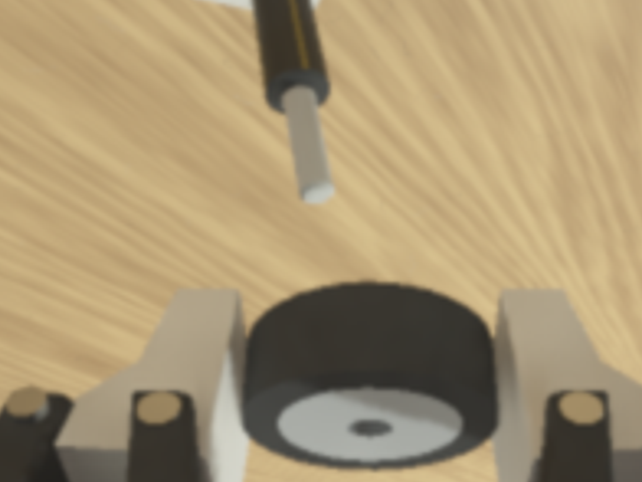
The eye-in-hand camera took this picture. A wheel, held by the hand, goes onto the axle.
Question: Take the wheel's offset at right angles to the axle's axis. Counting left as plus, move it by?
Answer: 3.1 mm
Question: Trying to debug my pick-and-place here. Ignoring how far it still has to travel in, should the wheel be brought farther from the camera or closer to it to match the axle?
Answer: Closer
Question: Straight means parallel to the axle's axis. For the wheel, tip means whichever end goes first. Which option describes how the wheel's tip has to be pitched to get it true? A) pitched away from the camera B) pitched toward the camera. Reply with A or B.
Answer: B
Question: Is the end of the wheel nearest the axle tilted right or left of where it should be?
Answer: right
